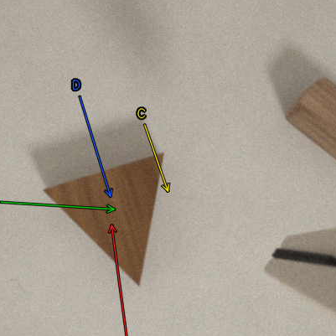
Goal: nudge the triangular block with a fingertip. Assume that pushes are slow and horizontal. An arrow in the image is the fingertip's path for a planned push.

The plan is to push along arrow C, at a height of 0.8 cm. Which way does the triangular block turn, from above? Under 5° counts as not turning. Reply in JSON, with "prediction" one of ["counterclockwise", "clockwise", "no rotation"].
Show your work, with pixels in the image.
The push goes from (144, 124) to (167, 191).
In the image, it goes mostly down.
The center of mass is at (115, 209).
The push's line passes right of the center of mass.
Pushing down, right of the center of mass, turns it clockwise.
Answer: {"prediction": "clockwise"}
